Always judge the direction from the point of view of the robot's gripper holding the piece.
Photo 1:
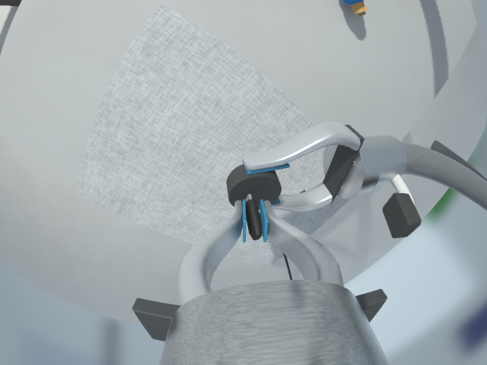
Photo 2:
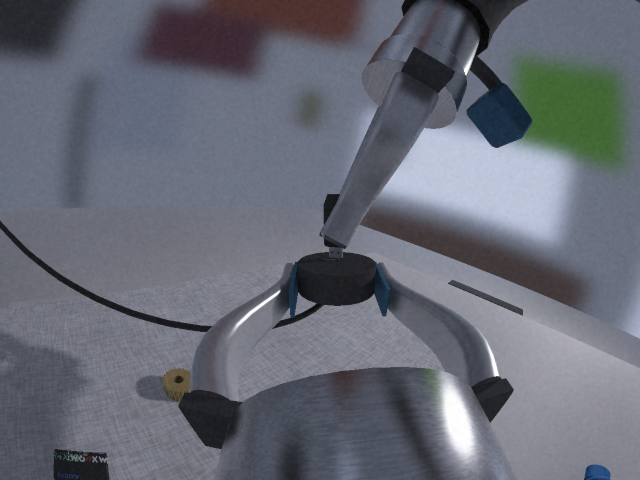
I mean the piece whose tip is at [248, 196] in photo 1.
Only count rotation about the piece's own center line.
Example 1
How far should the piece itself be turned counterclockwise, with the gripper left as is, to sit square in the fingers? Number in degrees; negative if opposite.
18
